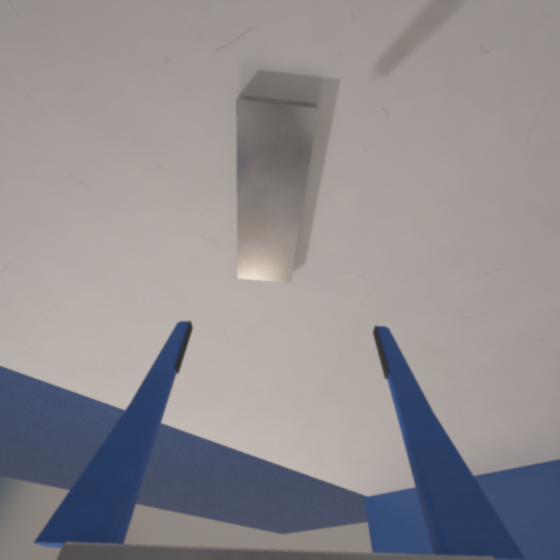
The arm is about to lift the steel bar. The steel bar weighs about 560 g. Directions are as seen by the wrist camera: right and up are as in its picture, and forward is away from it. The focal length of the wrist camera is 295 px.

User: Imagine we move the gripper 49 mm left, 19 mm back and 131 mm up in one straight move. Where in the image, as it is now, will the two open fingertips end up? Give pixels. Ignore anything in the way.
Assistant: (69, 36) and (277, 38)

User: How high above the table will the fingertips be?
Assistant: 28 mm

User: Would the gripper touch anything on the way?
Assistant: No.
